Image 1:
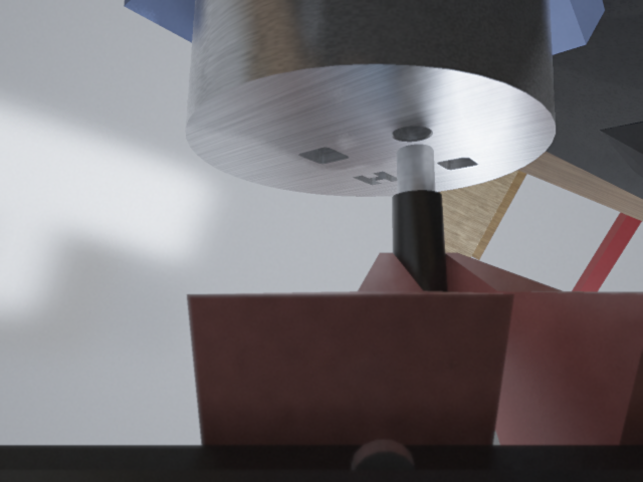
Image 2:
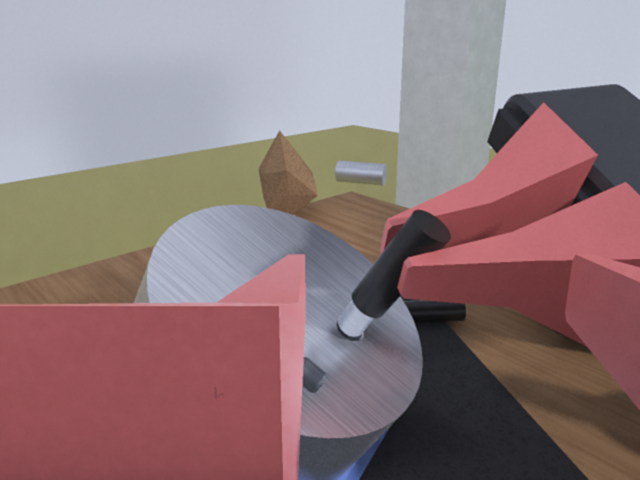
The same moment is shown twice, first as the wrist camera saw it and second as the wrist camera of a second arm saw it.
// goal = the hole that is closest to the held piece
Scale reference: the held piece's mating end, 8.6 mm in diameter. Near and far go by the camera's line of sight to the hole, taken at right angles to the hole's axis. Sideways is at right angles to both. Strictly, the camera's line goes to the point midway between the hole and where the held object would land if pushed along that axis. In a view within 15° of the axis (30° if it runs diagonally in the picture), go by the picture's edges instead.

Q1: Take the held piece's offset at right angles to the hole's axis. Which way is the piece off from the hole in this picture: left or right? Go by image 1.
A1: right
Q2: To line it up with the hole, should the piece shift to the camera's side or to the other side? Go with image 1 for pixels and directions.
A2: the camera's side
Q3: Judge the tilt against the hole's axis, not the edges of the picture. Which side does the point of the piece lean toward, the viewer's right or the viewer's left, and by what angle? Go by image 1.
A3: The viewer's left, 2°
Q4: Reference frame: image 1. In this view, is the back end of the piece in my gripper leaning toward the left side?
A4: No
